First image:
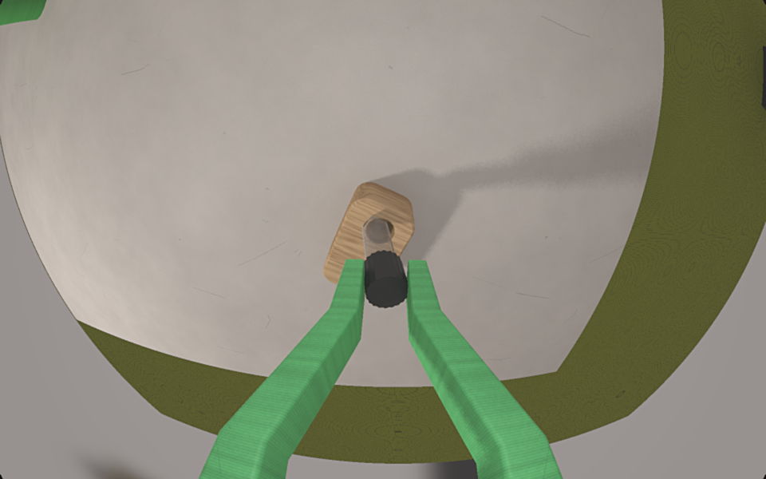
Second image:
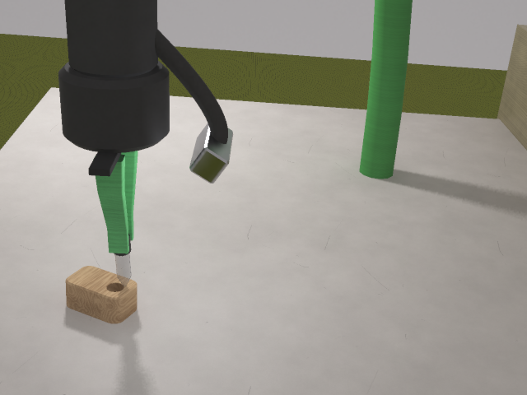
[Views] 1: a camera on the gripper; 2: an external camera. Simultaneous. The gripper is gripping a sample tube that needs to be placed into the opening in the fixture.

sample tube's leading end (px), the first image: [373, 218]
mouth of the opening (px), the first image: [380, 231]
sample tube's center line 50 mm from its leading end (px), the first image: [386, 287]
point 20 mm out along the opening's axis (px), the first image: [378, 253]
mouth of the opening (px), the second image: [115, 287]
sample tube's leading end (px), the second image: [124, 285]
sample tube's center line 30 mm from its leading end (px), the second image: [122, 258]
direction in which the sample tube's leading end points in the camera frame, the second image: [-0.03, 0.83, 0.55]
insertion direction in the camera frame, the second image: [-0.08, 0.91, 0.41]
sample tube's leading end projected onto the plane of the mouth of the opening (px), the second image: [124, 285]
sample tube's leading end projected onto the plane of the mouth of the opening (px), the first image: [373, 217]
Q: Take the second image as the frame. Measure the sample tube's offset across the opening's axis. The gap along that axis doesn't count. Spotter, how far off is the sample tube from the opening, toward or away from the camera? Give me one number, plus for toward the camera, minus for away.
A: -2.0 mm
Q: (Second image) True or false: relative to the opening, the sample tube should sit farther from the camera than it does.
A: False
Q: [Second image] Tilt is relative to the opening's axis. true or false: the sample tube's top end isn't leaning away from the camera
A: true
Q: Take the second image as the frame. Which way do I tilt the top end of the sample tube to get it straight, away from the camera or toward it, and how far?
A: Away from the camera, 8.6 degrees
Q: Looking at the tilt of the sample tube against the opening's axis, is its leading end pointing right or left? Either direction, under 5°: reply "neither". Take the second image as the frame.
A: neither
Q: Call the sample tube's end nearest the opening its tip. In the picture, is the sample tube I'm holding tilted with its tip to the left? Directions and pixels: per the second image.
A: No
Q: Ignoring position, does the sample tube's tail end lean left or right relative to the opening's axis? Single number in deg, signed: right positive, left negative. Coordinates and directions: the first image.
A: +9.4
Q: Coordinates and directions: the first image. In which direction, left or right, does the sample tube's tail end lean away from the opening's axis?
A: right
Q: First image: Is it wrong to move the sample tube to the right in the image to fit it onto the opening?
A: No
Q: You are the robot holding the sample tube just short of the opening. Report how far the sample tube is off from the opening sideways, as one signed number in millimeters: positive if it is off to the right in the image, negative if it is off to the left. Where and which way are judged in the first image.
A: -4.4 mm
